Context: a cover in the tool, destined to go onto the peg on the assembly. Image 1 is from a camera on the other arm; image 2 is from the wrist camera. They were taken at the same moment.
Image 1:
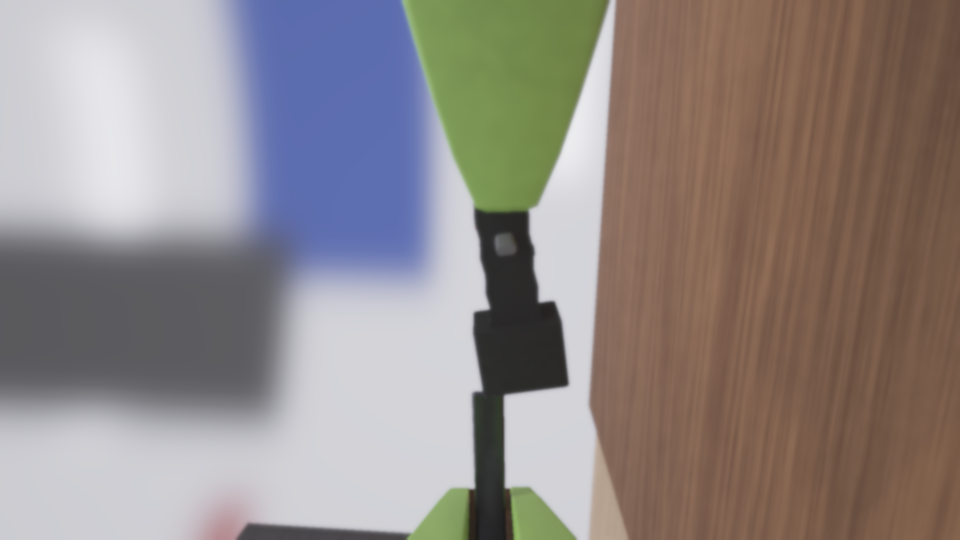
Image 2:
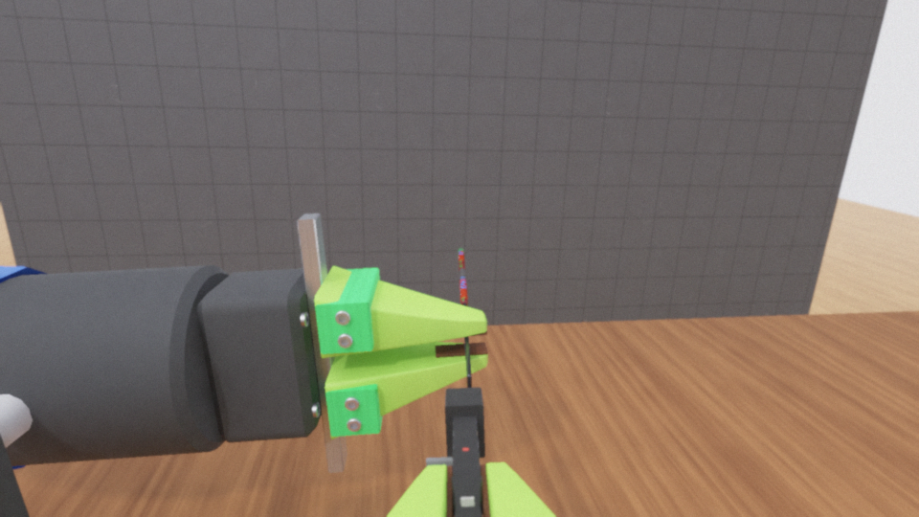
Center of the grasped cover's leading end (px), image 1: (524, 378)
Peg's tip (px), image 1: (487, 391)
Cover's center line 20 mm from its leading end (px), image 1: (510, 280)
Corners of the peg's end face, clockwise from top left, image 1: (471, 390), (504, 389), (504, 393), (471, 394)
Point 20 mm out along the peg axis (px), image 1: (485, 297)
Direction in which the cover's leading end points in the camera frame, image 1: [0.15, 0.94, 0.31]
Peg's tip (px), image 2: (469, 384)
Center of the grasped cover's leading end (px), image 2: (464, 412)
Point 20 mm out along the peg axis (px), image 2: (471, 421)
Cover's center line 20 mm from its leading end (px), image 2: (465, 445)
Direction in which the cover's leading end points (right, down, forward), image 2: [-0.01, -0.15, 0.99]
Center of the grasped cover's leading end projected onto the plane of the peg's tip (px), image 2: (464, 405)
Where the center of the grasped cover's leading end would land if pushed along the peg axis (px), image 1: (524, 396)
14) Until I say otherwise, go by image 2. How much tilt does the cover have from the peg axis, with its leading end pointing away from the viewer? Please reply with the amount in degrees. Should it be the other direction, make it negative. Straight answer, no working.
7.2
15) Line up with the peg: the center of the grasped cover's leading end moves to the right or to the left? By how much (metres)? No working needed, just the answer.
0.0020 m right
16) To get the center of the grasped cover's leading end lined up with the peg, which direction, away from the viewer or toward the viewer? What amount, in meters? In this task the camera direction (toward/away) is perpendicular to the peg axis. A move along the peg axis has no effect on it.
0.0070 m toward
